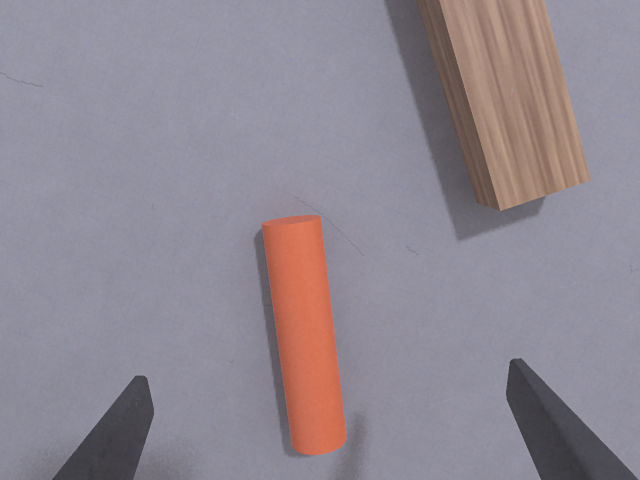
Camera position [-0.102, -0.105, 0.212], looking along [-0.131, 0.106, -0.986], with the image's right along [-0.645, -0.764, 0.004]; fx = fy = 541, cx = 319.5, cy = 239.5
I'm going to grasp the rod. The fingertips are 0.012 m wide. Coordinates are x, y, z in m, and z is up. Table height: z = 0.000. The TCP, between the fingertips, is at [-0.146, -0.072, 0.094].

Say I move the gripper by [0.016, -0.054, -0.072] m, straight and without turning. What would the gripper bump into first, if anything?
The bar

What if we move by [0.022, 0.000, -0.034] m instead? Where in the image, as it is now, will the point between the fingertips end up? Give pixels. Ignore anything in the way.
[276, 279]

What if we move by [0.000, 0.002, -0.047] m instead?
[321, 324]

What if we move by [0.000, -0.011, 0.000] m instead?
[365, 357]

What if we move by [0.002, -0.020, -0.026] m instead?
[378, 296]

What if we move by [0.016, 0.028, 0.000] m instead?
[191, 409]

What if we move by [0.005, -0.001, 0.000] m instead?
[320, 367]

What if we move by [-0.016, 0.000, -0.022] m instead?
[365, 393]
